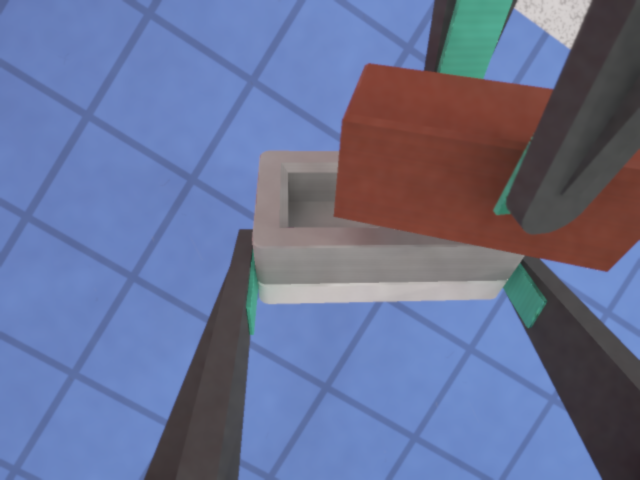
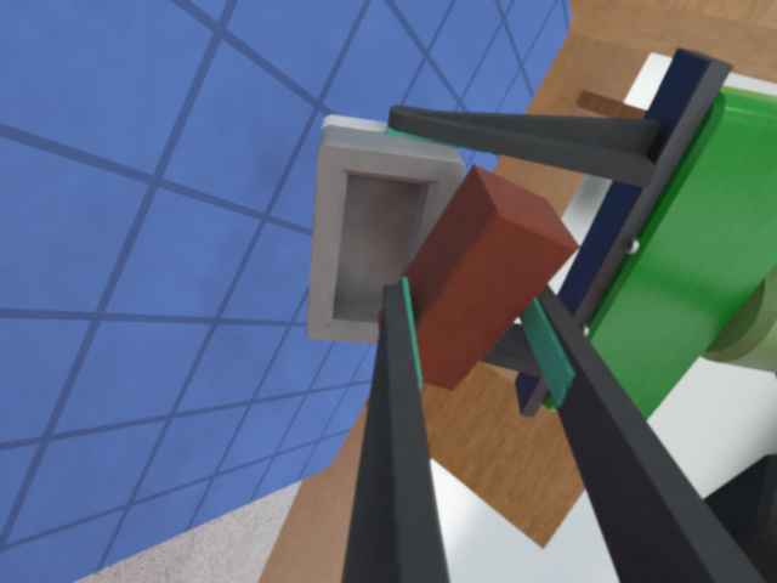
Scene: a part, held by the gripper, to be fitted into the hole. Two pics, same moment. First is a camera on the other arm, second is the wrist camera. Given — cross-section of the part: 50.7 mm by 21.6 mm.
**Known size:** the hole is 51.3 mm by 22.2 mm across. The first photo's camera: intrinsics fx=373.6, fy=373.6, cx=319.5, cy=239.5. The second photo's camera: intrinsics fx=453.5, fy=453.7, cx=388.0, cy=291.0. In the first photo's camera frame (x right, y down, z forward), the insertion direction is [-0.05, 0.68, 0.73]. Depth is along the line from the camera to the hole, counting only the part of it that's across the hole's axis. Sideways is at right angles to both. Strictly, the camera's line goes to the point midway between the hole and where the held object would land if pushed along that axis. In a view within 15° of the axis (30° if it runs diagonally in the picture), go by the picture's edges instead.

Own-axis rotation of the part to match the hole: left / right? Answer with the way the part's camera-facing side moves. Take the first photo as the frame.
right
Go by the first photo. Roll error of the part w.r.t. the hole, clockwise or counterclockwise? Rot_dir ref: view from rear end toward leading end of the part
clockwise
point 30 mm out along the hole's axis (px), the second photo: (380, 331)
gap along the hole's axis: 1.16 cm
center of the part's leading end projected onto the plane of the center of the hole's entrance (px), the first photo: (445, 245)
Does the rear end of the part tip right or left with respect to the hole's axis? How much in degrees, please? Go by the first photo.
0°
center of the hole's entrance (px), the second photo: (376, 262)
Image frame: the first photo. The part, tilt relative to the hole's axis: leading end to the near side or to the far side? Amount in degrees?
far side, 1°
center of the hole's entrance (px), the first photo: (384, 192)
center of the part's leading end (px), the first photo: (462, 208)
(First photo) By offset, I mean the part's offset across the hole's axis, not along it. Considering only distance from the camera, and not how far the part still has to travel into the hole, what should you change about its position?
Move it farther from the camera
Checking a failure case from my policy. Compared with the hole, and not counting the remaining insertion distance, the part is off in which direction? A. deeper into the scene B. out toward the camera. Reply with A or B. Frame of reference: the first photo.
B
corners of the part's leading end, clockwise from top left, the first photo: (356, 161), (576, 200), (598, 270), (338, 217)
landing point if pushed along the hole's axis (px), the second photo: (447, 237)
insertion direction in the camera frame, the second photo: [-0.06, -0.62, 0.79]
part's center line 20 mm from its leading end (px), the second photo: (469, 309)
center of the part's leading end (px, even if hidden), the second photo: (454, 260)
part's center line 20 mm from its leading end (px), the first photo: (499, 123)
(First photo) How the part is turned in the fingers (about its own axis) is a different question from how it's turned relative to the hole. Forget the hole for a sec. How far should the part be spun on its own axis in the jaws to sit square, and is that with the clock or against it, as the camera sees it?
25 degrees against the clock
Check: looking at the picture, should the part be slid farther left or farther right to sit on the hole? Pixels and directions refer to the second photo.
Farther left
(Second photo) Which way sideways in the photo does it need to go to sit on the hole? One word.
left
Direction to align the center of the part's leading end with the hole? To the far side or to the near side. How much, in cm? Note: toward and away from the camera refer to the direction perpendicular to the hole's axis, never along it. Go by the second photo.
far side, 0.41 cm
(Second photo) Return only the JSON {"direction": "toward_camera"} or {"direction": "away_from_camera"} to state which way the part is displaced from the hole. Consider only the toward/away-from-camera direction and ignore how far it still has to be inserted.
{"direction": "toward_camera"}
